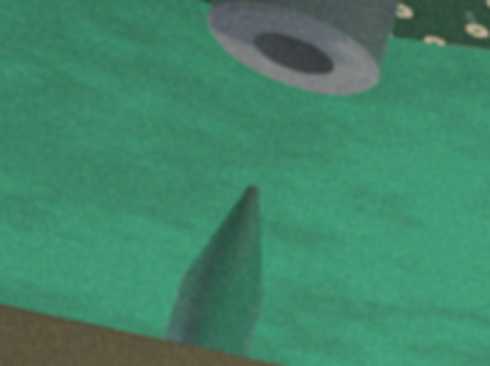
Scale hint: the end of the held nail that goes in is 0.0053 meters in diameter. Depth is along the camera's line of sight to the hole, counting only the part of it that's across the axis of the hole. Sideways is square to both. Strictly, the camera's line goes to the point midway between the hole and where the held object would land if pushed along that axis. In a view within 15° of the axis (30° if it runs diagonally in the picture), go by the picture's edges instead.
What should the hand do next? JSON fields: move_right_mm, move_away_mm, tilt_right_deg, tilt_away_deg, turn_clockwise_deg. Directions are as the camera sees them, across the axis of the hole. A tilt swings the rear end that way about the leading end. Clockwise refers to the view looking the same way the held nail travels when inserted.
{"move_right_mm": 0.0, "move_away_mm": 0.0, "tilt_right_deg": 0, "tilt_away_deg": 0, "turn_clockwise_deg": 0}
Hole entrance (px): (293, 54)
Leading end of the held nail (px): (253, 187)
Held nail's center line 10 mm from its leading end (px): (215, 316)
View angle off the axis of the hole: 65°
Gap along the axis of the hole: 11 mm
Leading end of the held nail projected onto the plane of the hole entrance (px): (293, 54)
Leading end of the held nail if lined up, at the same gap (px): (253, 187)
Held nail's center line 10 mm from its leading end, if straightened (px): (215, 316)
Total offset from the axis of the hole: 0 mm
